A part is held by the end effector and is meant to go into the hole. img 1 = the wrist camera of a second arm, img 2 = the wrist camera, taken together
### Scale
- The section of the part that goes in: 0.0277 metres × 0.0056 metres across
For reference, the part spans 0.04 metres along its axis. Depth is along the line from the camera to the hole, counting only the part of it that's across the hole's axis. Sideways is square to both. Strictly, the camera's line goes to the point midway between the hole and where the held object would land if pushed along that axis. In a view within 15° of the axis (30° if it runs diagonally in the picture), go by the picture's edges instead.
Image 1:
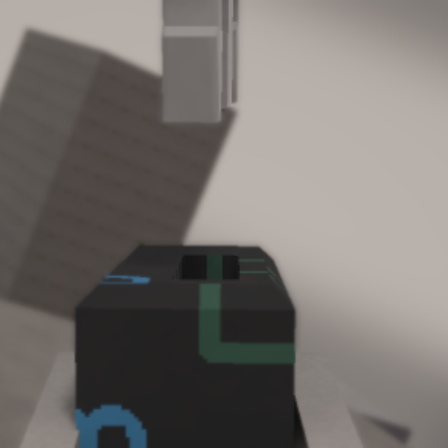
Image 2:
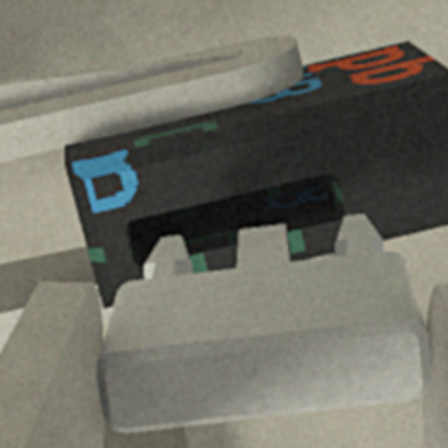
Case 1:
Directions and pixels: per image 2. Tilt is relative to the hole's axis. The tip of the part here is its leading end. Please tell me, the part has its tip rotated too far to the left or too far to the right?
Too far to the right.

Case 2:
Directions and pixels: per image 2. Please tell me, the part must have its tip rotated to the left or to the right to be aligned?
To the left.

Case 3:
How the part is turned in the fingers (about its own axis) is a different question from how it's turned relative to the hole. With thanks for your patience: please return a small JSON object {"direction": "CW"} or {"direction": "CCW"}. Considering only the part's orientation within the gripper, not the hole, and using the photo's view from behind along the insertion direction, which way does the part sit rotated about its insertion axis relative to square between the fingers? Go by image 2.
{"direction": "CCW"}

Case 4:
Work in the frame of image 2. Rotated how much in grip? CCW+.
+8°

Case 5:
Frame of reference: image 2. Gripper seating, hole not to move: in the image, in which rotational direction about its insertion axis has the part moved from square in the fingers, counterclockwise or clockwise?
Counterclockwise

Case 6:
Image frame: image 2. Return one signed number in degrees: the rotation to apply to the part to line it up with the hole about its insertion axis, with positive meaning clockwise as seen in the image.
-5

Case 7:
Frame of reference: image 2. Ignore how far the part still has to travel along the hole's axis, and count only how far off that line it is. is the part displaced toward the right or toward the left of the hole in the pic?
toward the right
